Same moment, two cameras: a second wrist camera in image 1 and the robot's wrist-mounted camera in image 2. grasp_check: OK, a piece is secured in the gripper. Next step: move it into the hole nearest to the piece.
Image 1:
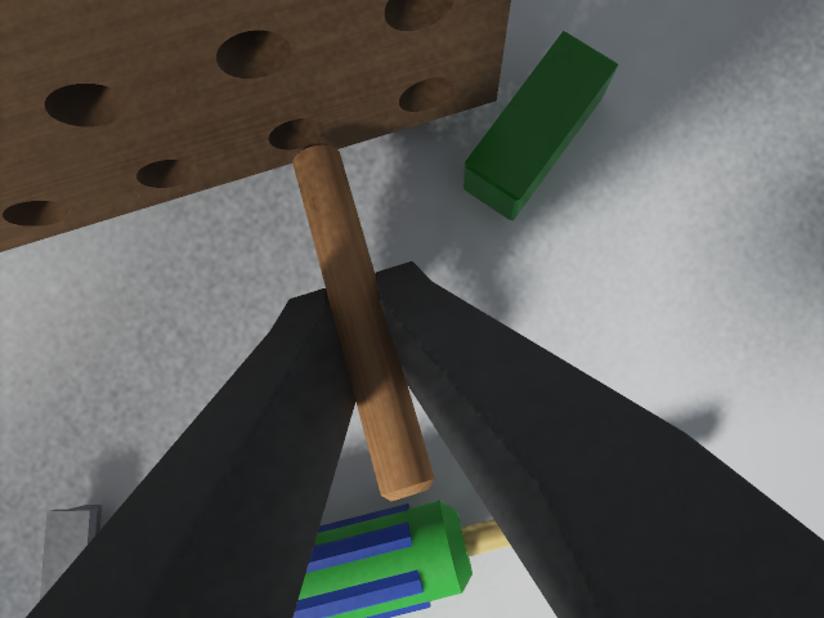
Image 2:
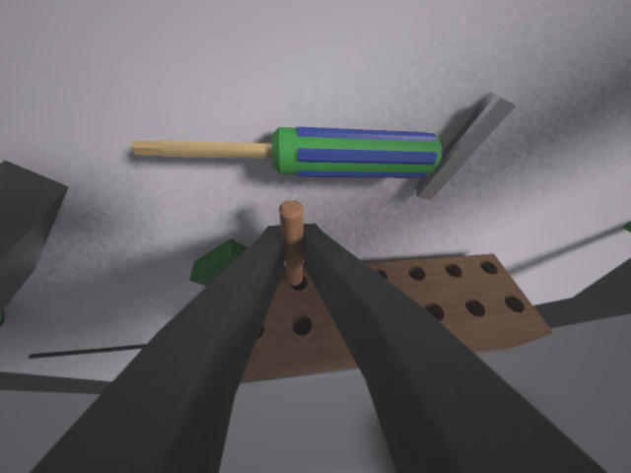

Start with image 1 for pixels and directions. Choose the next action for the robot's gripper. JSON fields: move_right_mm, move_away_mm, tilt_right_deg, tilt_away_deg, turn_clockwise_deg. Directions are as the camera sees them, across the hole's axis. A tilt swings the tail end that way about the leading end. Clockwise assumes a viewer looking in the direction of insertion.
{"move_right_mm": -2.5, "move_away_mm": 0.1, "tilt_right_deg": 1, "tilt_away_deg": 5, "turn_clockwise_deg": 0}
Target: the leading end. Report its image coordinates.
(315, 153)
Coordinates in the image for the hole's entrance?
(297, 134)
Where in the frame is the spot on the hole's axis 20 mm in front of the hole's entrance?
(321, 218)
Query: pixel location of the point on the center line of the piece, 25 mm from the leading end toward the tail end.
(343, 257)
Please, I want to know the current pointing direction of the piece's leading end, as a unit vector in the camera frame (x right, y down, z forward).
[-0.29, -0.92, 0.26]
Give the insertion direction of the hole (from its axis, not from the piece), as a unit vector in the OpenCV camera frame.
[-0.29, -0.94, 0.18]
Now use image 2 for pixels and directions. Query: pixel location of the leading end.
(295, 279)
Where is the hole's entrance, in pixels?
(298, 282)
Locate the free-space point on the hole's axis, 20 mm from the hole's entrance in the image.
(298, 267)
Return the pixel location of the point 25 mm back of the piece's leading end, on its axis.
(294, 261)
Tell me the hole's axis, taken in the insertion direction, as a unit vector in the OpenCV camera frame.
[-0.04, 0.64, 0.77]
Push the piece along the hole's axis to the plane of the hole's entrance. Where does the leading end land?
(295, 282)
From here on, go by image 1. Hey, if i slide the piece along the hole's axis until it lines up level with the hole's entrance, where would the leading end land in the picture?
(308, 131)
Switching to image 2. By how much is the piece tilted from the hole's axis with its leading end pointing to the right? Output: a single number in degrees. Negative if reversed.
0
